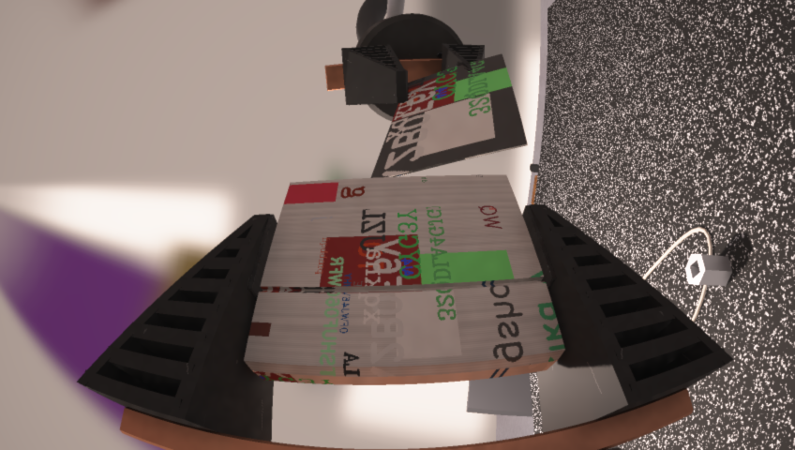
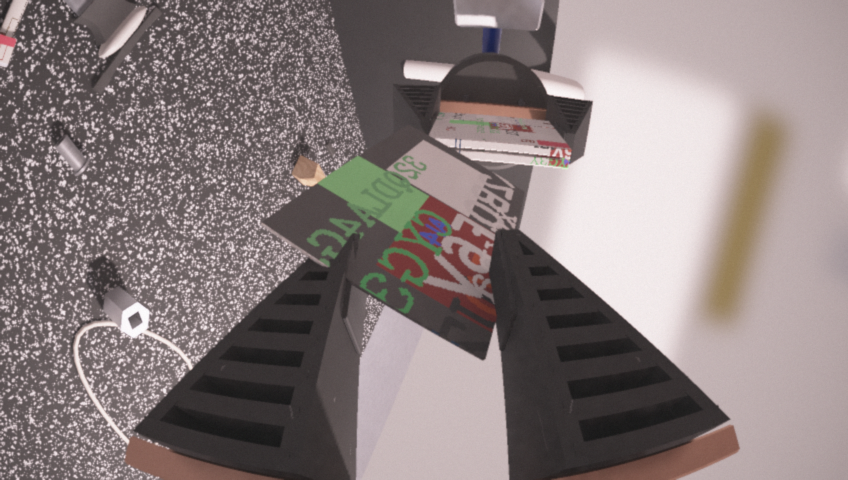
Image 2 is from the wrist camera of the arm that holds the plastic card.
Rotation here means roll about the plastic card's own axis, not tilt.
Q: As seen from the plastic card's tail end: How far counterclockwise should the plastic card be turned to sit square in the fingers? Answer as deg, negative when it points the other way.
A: 26

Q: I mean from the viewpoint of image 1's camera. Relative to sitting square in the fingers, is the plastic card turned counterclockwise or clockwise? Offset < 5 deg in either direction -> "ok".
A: Counterclockwise
